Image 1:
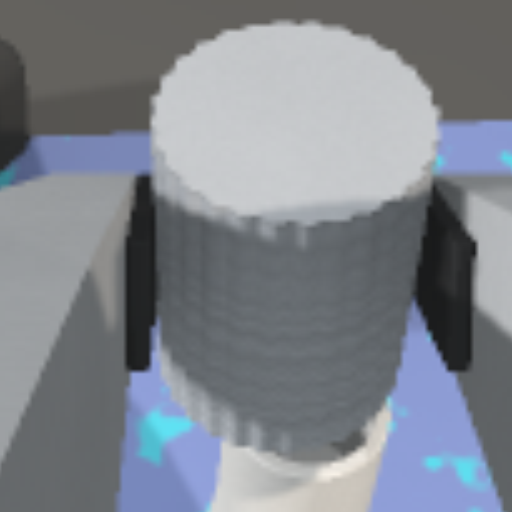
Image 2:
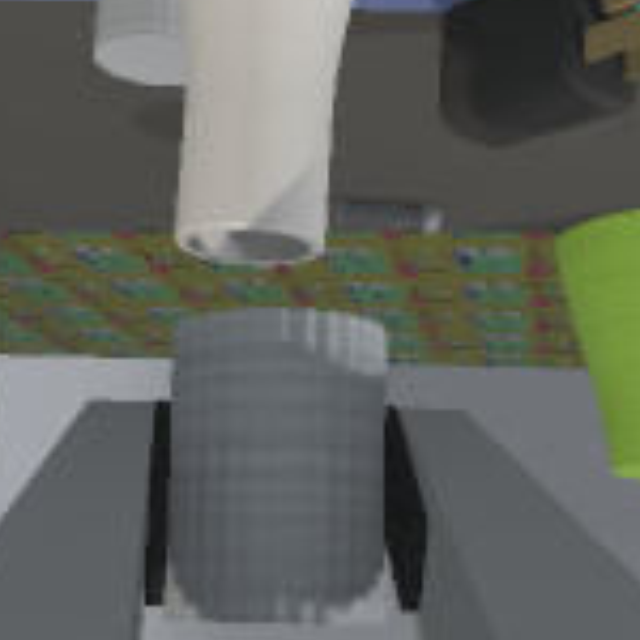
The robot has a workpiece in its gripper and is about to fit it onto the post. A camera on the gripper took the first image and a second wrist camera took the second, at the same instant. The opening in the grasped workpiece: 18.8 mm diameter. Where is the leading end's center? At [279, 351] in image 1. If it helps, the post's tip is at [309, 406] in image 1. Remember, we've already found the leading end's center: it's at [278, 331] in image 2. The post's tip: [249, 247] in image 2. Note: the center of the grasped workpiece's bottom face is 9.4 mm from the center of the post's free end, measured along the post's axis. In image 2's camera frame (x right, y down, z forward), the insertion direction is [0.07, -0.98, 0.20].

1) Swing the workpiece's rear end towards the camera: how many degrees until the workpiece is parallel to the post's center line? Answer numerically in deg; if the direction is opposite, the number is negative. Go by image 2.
0

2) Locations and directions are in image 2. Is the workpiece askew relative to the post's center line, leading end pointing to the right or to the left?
Left

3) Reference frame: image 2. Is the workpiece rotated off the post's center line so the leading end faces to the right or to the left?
Left

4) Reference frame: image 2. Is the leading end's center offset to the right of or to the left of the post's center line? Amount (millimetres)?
3.9 mm right

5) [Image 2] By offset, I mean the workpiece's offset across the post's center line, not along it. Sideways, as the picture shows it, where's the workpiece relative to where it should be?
Too far right

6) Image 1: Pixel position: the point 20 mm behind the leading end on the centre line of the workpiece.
[288, 213]

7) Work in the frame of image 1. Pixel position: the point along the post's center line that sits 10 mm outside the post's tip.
[319, 348]

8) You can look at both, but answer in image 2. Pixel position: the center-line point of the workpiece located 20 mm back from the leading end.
[276, 511]

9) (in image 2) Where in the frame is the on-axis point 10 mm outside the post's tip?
[243, 333]

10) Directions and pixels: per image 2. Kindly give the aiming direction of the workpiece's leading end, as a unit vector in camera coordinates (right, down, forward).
[0.02, -0.98, 0.20]

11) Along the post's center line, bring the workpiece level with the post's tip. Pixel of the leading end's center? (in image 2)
[283, 249]

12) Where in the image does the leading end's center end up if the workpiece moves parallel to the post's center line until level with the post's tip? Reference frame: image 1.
[270, 406]
